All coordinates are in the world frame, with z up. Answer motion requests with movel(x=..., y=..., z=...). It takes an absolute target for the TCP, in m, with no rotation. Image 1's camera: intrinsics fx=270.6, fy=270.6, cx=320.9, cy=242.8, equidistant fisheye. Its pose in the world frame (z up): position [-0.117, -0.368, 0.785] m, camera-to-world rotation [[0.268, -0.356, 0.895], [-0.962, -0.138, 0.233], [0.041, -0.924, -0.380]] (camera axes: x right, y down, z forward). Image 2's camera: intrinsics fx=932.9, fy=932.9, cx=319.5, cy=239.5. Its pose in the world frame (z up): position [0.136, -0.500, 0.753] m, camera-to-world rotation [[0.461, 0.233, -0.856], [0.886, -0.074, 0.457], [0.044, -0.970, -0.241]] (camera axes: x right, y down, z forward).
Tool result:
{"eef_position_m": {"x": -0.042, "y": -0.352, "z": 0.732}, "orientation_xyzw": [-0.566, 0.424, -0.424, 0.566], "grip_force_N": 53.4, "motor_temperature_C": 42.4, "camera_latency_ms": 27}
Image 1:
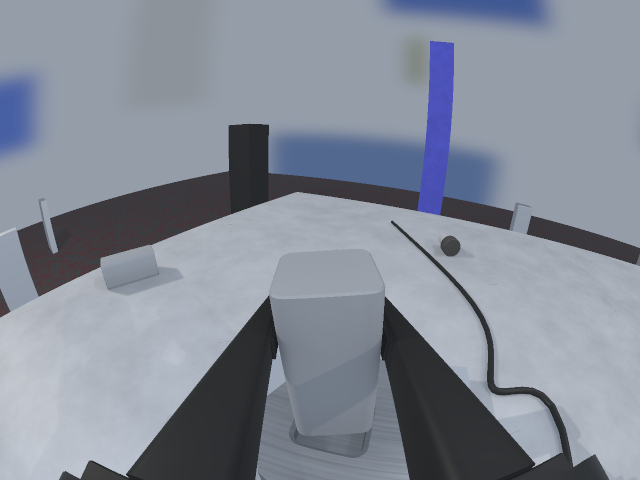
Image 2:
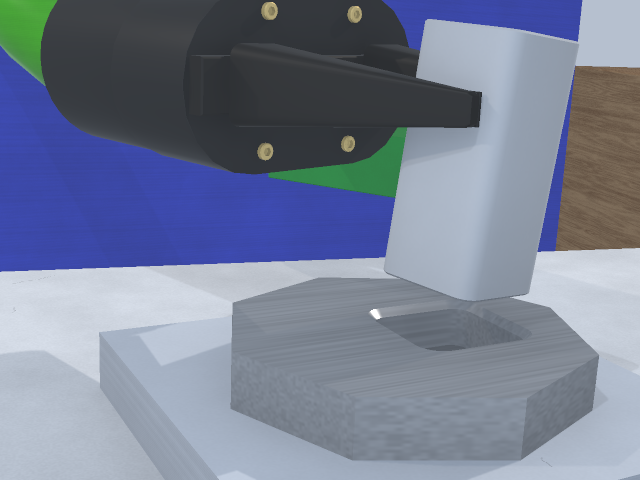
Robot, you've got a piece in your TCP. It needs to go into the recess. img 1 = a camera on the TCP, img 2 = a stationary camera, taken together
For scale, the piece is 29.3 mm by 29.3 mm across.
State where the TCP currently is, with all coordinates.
{"x": -0.042, "y": -0.352, "z": 0.732}
